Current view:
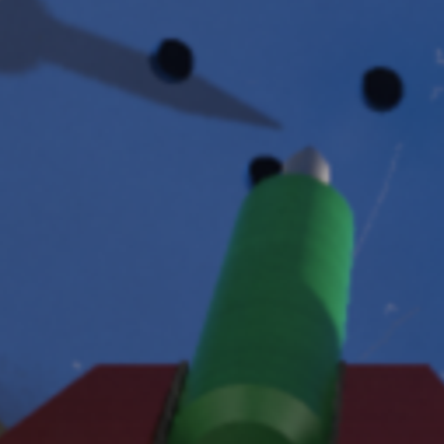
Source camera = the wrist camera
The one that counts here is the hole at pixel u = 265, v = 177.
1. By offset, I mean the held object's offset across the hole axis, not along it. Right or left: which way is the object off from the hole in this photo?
It's off to the right.
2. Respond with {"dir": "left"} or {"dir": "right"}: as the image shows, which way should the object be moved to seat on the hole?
{"dir": "left"}
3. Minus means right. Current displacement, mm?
-7 mm
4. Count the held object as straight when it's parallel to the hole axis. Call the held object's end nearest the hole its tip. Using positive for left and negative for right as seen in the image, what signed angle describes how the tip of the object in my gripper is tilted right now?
6°
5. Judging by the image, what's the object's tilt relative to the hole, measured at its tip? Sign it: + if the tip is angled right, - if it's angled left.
-6°
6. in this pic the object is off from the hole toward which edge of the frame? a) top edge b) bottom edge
a
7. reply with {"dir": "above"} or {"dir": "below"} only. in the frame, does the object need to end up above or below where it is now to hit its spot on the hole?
{"dir": "below"}
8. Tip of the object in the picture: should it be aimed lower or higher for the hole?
lower
